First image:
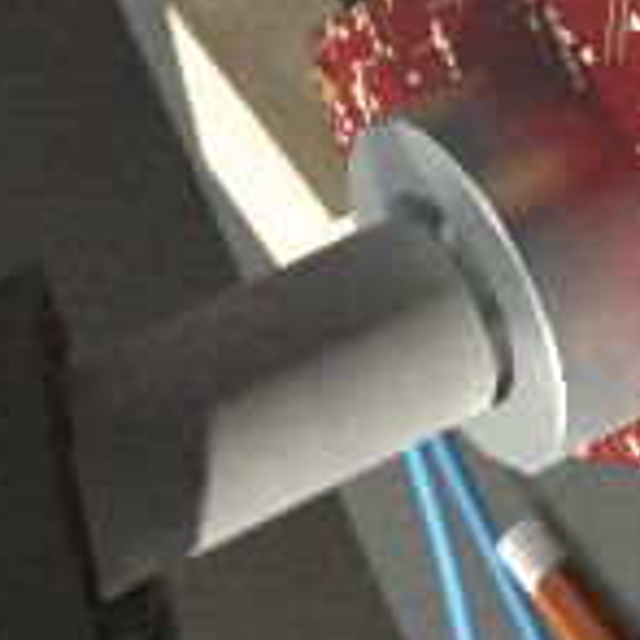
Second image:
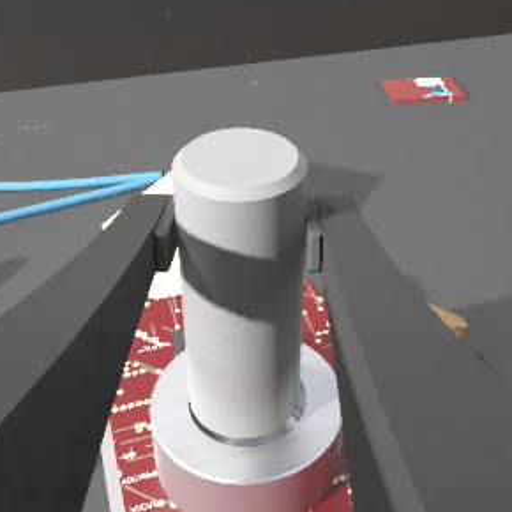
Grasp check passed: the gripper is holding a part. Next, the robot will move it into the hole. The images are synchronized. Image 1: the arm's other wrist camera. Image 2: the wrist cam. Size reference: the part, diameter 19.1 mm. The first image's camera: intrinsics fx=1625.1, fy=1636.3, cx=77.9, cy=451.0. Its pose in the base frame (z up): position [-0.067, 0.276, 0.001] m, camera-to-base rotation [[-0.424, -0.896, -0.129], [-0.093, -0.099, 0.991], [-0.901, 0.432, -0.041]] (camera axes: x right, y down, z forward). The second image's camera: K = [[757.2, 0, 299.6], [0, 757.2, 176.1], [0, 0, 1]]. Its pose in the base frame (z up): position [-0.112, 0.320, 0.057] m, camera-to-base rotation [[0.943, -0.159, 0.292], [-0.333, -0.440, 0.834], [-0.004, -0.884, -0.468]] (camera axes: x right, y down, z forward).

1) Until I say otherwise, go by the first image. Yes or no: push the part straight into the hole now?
Yes. It's lined up and straight, so slide it straight in.
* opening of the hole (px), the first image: (445, 299)
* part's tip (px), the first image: (447, 305)
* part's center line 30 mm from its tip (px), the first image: (146, 455)
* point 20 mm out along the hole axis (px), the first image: (247, 398)
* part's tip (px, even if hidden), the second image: (245, 398)
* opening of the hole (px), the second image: (247, 397)
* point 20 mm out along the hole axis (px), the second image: (246, 312)
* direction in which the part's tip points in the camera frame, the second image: [-0.02, 0.85, 0.53]
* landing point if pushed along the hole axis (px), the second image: (245, 399)
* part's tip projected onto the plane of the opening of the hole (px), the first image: (449, 304)
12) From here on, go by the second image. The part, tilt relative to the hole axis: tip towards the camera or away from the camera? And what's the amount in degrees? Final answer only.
0°
